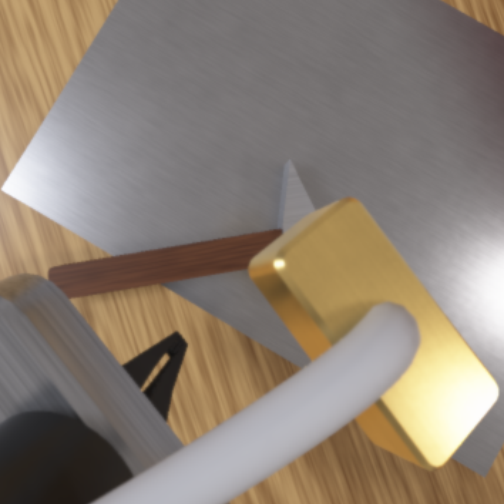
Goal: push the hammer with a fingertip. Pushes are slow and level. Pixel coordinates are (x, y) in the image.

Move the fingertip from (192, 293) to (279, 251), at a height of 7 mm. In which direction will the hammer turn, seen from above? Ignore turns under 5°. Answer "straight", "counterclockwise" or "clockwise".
clockwise
